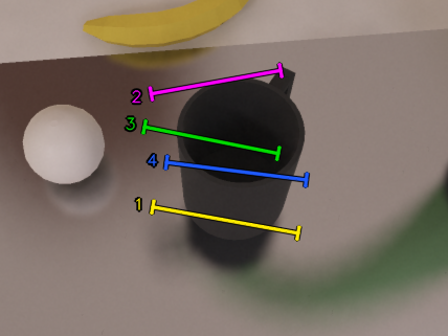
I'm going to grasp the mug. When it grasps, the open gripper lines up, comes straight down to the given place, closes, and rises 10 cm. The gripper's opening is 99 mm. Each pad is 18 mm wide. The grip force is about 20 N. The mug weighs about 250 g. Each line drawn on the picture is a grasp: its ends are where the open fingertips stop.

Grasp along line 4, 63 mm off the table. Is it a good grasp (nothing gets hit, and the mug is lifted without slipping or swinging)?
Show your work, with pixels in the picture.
Open fingertips: (166, 162) and (306, 179)
Way in: clear.
The fingers overlap it by 36 mm from their tips.
Width at the pads: 82 mm
Once gripped, the pads press on it head-on.
Weight: about 250 g
Center of mass: (240, 162), 19 mm horizontally from the middle of where it's gripped
The pads can hold that.
Answer: Yes
